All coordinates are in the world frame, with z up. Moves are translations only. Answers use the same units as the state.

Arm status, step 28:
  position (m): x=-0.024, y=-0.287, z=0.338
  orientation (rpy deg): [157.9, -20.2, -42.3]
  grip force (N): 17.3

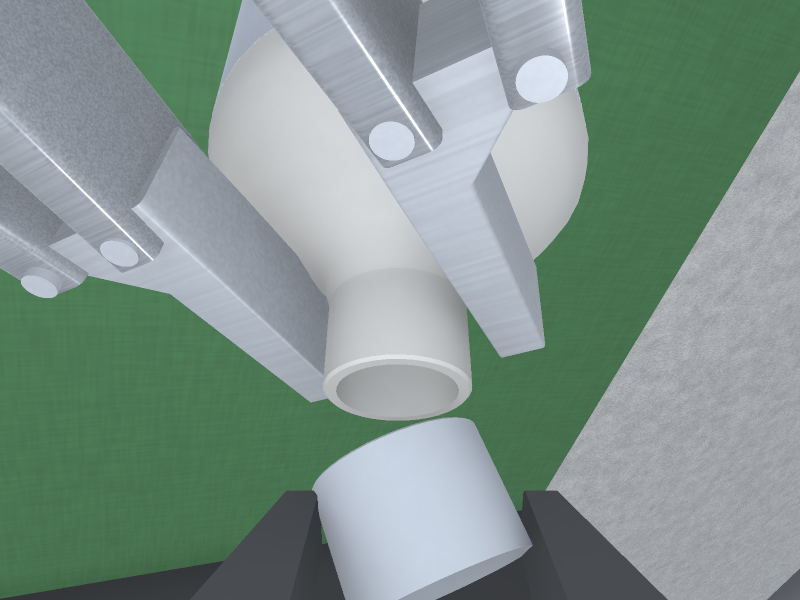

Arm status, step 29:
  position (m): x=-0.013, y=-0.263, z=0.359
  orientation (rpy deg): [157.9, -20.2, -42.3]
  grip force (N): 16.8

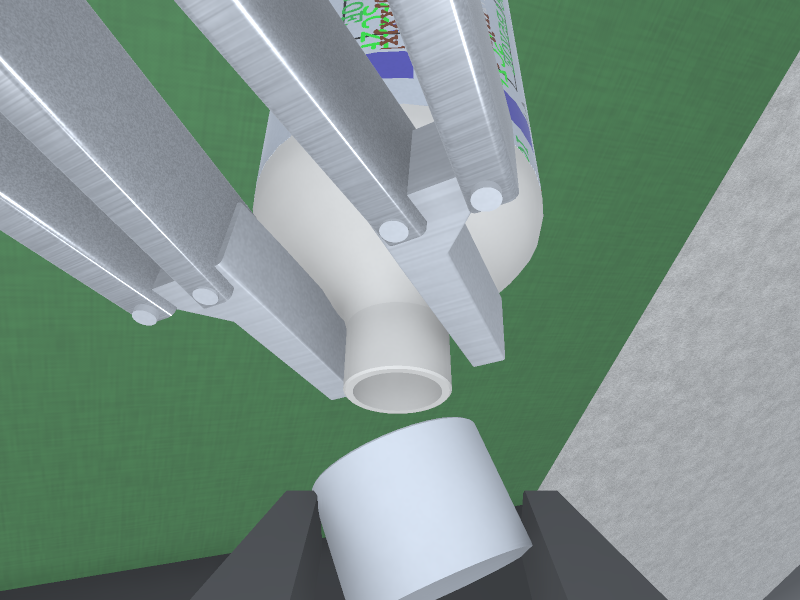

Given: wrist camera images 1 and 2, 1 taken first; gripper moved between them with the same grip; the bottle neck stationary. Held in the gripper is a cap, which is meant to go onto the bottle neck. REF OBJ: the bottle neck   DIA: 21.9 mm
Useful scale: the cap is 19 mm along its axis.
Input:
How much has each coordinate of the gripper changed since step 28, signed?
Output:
x=0.011, y=0.024, z=0.021

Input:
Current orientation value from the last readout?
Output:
[157.9, -20.2, -42.3]
